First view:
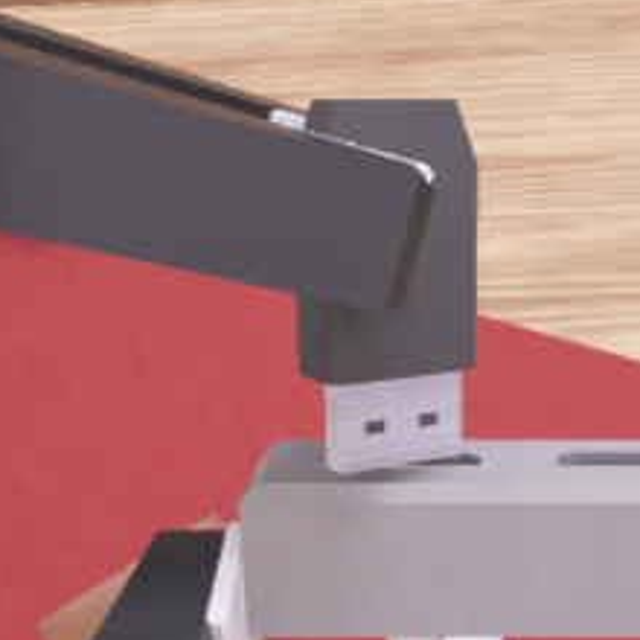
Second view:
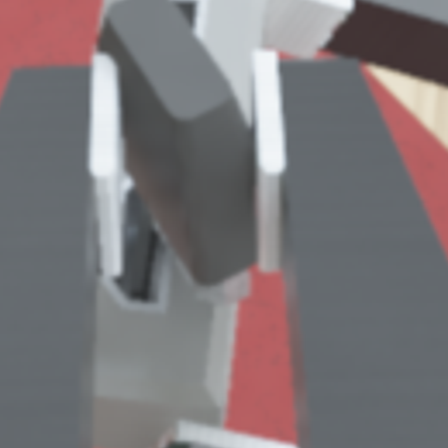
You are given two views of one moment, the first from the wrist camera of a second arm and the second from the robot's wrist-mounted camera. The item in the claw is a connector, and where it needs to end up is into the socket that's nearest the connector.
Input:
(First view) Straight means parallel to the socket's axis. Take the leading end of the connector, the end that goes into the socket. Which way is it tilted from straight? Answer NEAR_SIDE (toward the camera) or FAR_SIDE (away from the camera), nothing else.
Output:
NEAR_SIDE
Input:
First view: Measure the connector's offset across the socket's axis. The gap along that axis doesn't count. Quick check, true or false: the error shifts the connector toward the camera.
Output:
True
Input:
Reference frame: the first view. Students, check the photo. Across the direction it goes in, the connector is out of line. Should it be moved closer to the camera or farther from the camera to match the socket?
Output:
Farther
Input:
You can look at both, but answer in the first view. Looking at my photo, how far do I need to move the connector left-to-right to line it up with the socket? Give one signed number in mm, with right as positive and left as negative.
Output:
+2 mm
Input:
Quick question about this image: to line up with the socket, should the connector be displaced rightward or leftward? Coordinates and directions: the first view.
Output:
It should be displaced rightward.
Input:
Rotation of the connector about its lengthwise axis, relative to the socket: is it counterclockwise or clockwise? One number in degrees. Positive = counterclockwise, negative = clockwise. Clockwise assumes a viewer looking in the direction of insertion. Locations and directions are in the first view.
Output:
+36
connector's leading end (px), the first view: (390, 460)
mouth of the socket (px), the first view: (412, 459)
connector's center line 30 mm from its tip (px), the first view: (386, 153)
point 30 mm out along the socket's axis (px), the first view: (405, 165)
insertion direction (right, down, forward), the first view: [0.00, 0.94, 0.34]
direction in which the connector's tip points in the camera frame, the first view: [-0.01, 0.96, 0.29]
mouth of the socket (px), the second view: (142, 236)
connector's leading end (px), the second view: (195, 250)
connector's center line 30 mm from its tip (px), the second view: (172, 83)
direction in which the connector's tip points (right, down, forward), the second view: [0.08, 0.59, 0.80]
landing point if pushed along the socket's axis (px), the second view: (195, 257)
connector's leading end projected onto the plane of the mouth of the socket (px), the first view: (391, 475)
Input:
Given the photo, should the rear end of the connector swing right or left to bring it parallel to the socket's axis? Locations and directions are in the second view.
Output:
right
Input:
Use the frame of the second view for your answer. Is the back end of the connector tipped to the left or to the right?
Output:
left
